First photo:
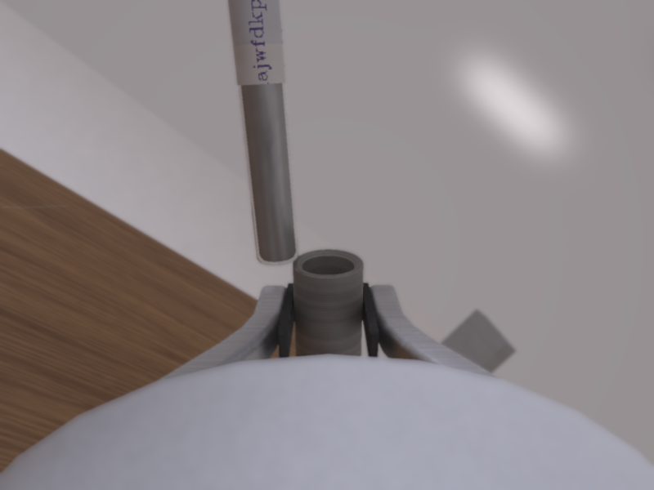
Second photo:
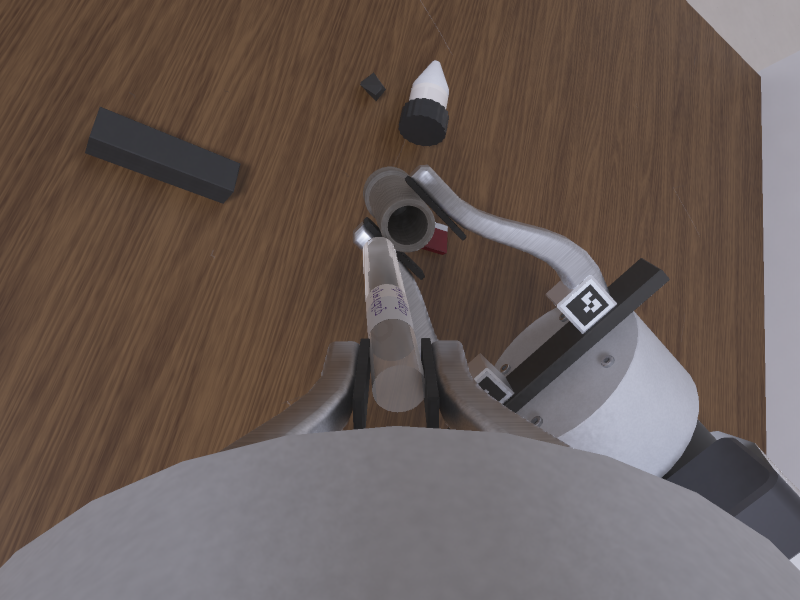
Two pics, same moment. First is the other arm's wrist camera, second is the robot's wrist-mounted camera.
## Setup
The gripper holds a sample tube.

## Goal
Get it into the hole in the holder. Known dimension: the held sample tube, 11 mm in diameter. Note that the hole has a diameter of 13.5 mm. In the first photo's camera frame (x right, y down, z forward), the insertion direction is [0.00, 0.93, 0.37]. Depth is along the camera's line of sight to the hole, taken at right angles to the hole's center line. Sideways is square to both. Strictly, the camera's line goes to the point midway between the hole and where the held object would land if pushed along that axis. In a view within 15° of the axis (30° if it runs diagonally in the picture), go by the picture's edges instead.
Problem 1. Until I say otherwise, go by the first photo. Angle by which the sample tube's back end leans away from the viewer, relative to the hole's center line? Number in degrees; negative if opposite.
3
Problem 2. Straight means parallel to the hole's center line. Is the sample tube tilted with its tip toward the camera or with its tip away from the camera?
It's tilted 3° with its tip toward the camera.
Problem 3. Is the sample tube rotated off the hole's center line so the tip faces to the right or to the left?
Right
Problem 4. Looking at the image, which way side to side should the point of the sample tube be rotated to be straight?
Left
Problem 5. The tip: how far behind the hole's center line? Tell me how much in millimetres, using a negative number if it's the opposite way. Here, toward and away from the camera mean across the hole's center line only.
1.8
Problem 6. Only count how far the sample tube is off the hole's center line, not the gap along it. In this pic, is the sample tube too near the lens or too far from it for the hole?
Too far
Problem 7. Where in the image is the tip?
(278,258)
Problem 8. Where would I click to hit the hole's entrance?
(328,261)
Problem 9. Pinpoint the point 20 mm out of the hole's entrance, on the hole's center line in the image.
(327,185)
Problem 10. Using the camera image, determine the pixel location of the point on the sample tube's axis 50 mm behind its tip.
(258,50)
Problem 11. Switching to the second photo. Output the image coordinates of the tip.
(378,251)
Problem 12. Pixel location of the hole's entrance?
(408,226)
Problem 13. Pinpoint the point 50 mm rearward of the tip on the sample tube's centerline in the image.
(388,314)
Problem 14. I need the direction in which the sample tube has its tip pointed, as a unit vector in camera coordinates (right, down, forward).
[-0.09, -0.40, 0.91]
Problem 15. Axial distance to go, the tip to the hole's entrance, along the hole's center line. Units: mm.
0.5 mm
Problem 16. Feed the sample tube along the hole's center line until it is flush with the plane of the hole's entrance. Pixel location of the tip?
(378,251)
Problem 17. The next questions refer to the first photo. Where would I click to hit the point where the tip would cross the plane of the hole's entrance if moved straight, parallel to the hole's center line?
(278,260)
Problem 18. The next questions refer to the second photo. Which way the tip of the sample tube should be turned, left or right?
It should be turned to the left.
